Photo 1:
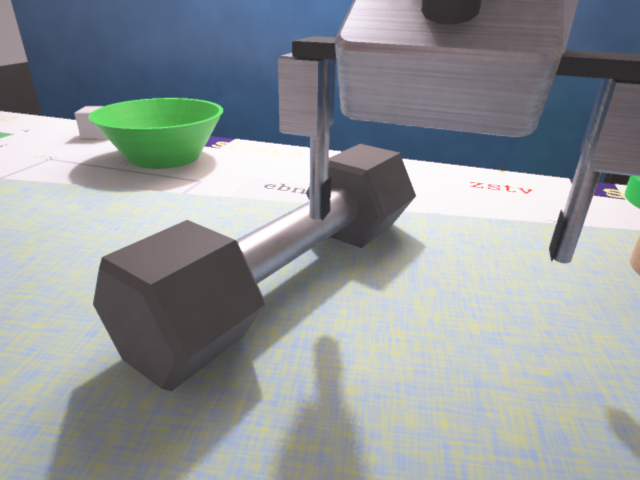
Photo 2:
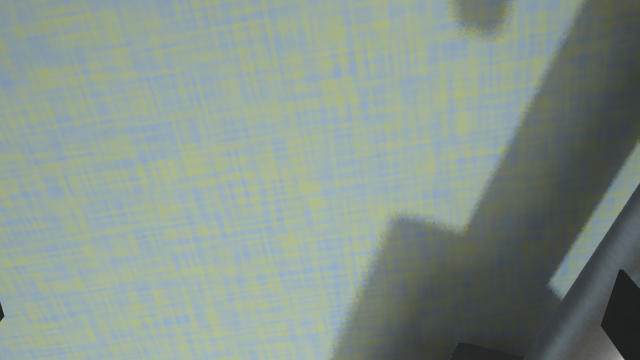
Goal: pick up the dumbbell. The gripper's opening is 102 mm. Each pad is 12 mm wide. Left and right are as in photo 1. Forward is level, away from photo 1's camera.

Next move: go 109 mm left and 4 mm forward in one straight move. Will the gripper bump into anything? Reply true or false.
false
